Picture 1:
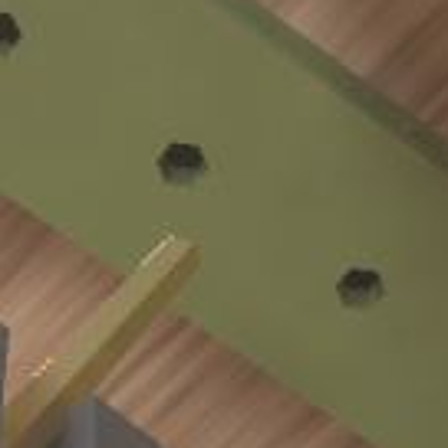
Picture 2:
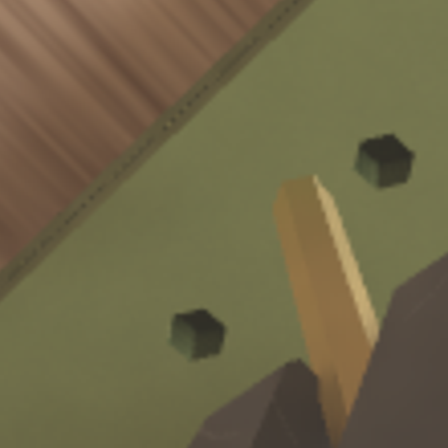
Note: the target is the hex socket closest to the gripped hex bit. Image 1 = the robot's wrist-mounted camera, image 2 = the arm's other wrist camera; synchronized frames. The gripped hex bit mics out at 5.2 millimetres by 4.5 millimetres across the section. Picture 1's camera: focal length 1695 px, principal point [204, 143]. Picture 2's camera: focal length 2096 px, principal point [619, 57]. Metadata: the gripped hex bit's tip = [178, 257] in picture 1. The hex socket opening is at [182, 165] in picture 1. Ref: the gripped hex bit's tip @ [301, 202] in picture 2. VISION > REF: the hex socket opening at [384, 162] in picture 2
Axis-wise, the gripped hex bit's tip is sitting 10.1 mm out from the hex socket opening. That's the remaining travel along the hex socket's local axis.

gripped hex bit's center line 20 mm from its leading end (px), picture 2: [323, 271]

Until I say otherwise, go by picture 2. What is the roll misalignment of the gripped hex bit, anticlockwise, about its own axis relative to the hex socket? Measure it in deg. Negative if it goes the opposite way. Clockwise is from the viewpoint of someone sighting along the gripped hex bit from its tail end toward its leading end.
-6.3

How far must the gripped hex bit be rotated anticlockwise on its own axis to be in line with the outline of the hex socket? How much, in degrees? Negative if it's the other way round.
6.3
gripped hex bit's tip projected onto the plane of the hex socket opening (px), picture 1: [184, 219]
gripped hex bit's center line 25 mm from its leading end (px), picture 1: [109, 333]

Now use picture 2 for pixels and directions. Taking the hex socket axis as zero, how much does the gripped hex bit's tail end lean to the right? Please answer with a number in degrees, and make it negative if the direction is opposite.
8.1

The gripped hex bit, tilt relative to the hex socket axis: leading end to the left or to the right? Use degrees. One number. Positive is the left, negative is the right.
8.1

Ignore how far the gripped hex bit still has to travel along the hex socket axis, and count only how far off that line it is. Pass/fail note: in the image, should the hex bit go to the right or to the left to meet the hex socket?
To the right

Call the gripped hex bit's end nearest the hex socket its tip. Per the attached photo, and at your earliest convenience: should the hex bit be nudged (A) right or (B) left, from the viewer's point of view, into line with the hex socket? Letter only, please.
A
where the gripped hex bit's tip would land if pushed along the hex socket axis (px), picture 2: [311, 154]
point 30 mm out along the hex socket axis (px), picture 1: [161, 284]

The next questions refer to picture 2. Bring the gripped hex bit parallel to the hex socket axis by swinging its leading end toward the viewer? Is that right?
yes

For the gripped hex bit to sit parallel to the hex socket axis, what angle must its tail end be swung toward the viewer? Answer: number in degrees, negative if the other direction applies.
-11.0
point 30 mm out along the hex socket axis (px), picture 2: [364, 320]
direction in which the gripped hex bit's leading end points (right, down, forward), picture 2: [-0.23, -0.20, 0.95]

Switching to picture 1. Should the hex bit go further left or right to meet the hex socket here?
left

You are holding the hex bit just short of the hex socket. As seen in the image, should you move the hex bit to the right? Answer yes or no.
No
